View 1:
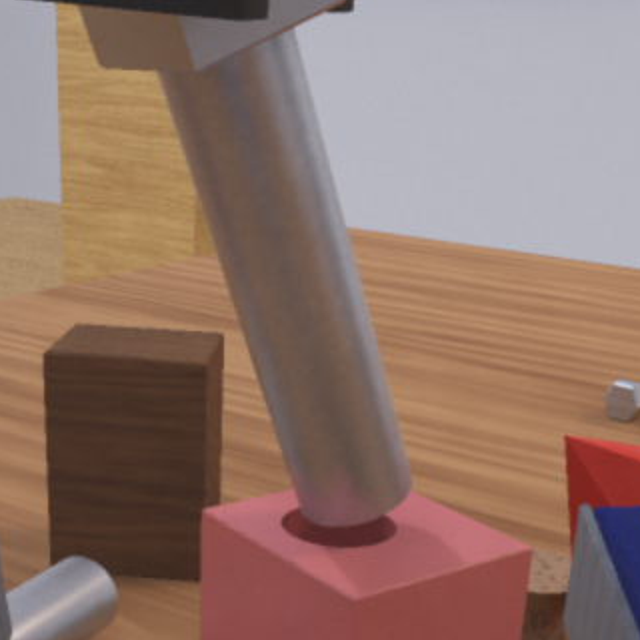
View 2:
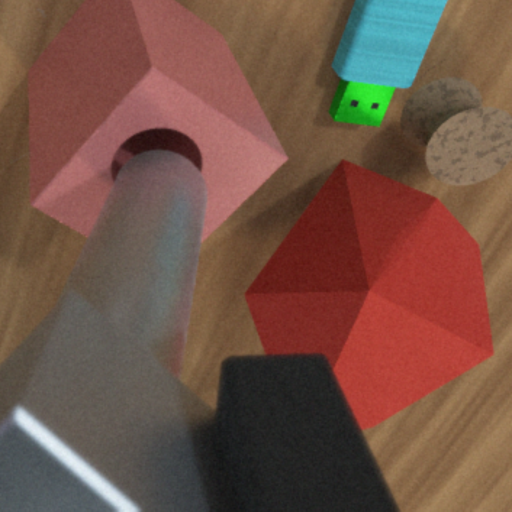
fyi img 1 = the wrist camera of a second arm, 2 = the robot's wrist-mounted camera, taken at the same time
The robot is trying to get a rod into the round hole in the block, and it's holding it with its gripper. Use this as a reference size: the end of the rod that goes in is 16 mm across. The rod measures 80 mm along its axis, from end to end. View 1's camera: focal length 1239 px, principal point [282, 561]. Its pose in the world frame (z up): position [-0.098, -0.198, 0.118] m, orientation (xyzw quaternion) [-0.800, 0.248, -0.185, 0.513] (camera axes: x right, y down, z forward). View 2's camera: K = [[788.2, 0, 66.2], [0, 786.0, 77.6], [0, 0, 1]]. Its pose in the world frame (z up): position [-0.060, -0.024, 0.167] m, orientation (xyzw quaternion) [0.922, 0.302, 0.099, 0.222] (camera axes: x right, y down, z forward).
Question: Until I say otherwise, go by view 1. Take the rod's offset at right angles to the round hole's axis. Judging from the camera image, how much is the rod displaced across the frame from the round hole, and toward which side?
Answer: 2 mm toward the right
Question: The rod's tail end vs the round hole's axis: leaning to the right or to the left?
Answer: left
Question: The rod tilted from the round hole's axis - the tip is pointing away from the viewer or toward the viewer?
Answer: away
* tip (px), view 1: [355, 492]
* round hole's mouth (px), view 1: [338, 524]
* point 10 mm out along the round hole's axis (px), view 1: [343, 456]
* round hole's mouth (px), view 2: [156, 167]
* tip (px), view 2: [160, 194]
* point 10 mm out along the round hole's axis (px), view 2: [165, 201]
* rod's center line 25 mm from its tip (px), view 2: [140, 258]
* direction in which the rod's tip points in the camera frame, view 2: [0.23, -0.23, 0.95]
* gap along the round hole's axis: 5 mm
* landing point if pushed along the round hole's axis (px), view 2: [156, 176]
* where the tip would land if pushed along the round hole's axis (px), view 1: [353, 526]
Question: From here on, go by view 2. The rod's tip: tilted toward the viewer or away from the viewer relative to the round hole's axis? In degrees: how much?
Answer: away, 18.3°
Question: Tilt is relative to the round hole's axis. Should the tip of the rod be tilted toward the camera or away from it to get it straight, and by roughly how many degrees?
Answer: Toward the camera, 18.3°
